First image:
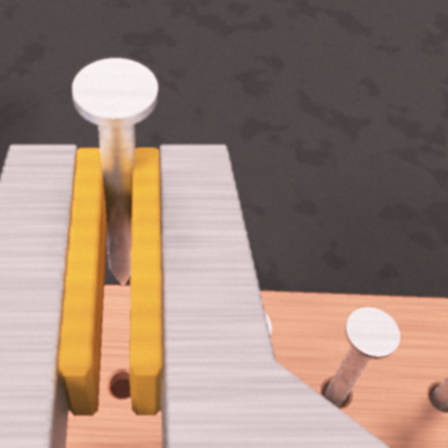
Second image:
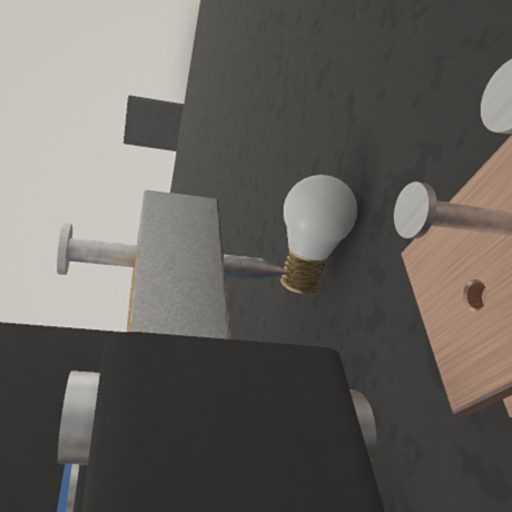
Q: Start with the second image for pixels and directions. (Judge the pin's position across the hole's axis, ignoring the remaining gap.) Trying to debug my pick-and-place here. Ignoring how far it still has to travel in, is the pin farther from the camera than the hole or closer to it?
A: Closer
